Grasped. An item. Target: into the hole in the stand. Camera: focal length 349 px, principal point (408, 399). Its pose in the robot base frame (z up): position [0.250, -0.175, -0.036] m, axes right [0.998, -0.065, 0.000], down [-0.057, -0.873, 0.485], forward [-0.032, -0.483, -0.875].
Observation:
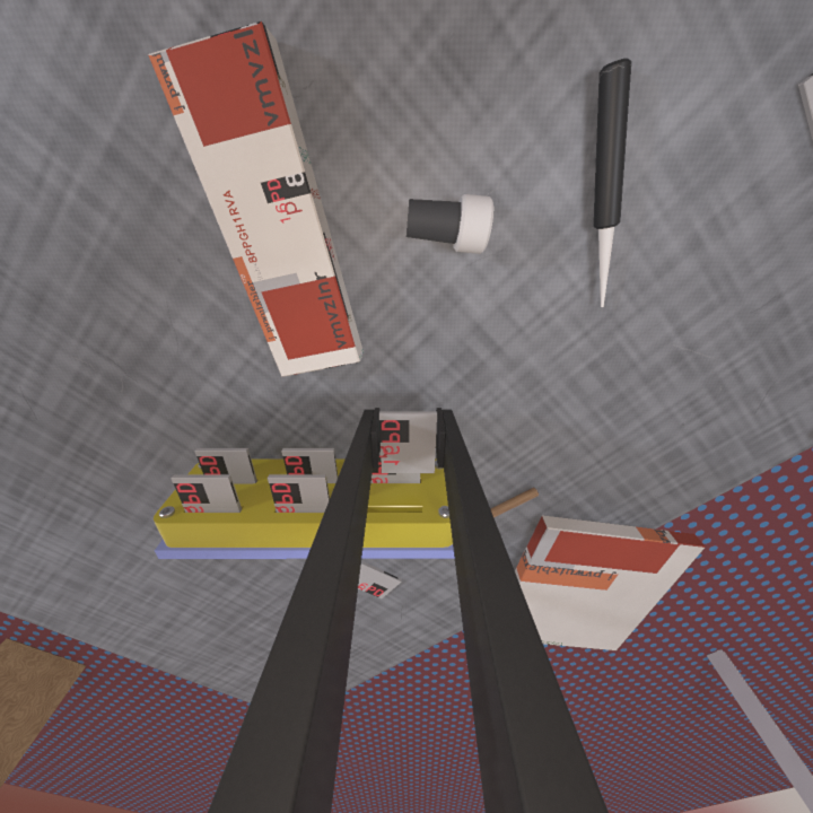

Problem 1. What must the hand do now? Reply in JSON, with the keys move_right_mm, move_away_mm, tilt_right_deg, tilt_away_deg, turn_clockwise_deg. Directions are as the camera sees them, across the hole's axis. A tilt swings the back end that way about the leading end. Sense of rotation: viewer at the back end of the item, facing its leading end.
{"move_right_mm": -6.5, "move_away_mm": -12.0, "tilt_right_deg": 0, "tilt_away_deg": 0, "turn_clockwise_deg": 0}
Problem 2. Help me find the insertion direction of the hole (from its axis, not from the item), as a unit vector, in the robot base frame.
[-0.06, -1.00, 0.00]
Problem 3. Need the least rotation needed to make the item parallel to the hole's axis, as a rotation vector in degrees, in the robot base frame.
[0, 0, 0]
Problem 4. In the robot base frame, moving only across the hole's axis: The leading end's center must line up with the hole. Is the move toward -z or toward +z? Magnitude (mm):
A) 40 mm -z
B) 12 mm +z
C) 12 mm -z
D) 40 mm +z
B
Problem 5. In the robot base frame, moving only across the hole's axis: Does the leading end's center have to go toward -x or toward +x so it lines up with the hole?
-x
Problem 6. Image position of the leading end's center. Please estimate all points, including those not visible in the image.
(408, 472)
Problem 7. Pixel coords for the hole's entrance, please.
(394, 509)
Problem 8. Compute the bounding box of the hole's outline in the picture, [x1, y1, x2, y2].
[365, 506, 422, 511]
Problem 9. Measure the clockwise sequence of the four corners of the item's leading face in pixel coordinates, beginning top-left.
(382, 470), (434, 470), (434, 473), (381, 473)
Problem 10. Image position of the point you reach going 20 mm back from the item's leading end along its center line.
(408, 436)
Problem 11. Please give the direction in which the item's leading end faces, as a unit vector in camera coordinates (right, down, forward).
[0.00, 0.88, 0.48]
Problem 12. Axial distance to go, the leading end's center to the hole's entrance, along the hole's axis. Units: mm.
11 mm
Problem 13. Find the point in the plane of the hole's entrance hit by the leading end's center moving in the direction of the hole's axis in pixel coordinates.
(408, 489)
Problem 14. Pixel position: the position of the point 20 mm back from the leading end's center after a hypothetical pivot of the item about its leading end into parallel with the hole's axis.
(408, 436)
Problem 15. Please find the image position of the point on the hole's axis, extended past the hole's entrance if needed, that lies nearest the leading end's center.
(393, 491)
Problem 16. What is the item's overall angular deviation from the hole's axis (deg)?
0.2°
